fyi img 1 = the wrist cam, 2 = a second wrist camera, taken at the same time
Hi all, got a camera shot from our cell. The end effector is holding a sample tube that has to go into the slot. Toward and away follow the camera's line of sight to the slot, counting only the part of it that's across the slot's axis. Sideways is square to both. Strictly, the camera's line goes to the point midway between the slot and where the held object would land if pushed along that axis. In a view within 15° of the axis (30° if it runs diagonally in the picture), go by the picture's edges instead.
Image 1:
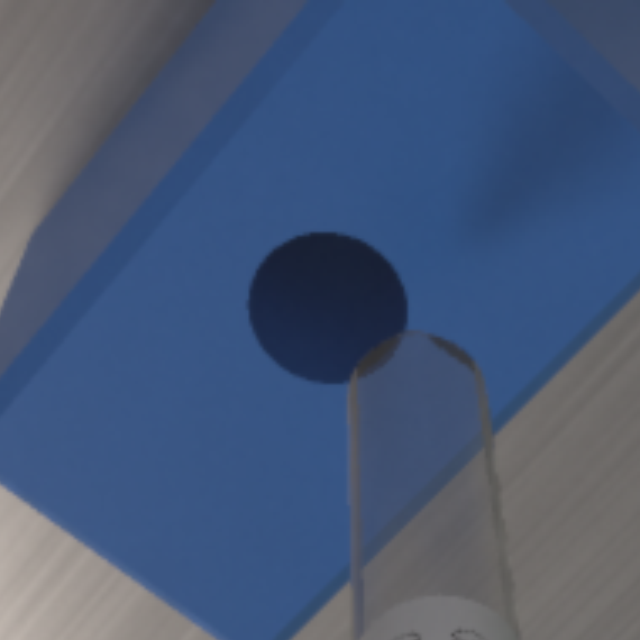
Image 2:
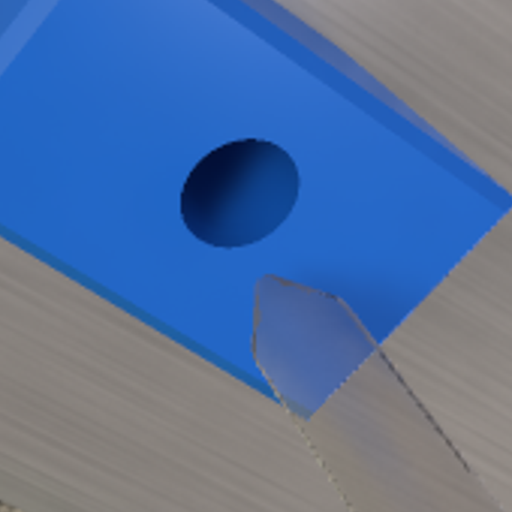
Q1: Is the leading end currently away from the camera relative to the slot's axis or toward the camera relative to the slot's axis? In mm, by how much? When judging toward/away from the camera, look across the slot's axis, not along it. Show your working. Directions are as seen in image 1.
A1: Image 1: leading end at [413, 345], slot at [328, 309]
Image 2: leading end at [267, 284], slot at [239, 194]
Let g be the gap along the axis, d the offset away from image 1's camera, and s the offset to the right in image 1
s ≈ 7.4 mm
In image 1 it looks 1.7 mm out along the axis: 0.41 g + 0.91 d - 0.04 s = 1.7
In image 2 it looks 9.6 mm out along the axis: 0.57 g - 0.53 d + 0.63 s = 9.6
Solving: g = 7.5 mm, d = -1.2 mm
Final answer: Toward, 1.2 mm

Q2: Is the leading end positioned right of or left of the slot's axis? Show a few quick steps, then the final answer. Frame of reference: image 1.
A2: Leading end at [413, 345], slot at [328, 309]
Gap along the axis ≈ 7.6 mm
Pushed straight in, it lands at [415, 306]
Its miss has a component of 86.5 px right
Scale that way ≈ 11.73 px/mm
Offset = 86.5 / 11.73 = 7.4 mm
Final answer: Right
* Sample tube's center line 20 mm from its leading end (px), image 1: [422, 460]
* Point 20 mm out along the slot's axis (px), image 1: [314, 418]
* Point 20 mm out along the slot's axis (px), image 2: [312, 283]
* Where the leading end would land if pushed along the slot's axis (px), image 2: [241, 251]

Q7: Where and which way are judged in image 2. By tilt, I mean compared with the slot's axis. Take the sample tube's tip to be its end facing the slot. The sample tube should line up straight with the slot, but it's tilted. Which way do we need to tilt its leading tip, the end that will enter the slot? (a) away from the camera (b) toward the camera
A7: a

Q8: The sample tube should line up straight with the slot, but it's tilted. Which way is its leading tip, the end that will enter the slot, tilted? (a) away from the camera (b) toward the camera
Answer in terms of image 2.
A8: b

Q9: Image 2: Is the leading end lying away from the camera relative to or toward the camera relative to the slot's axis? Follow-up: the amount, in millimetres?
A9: Away, 6.5 mm

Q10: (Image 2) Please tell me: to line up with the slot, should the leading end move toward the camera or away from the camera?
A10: Toward
